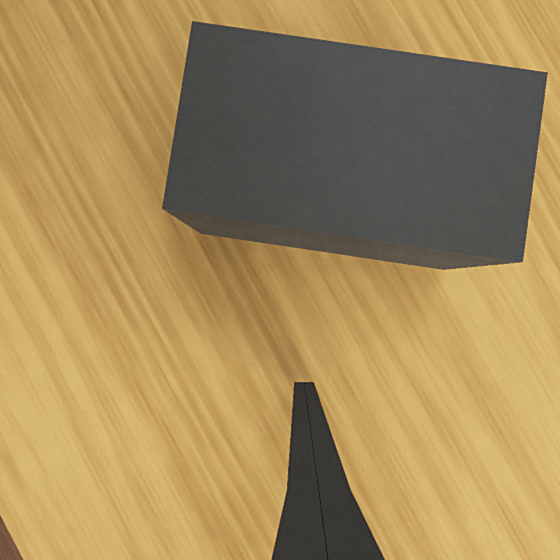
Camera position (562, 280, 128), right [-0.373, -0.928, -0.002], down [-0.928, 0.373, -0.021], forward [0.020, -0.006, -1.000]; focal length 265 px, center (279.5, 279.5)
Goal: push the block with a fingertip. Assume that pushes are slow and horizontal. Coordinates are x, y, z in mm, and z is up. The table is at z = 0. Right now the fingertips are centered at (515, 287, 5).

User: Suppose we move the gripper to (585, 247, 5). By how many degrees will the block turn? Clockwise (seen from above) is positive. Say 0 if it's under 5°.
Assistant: 0
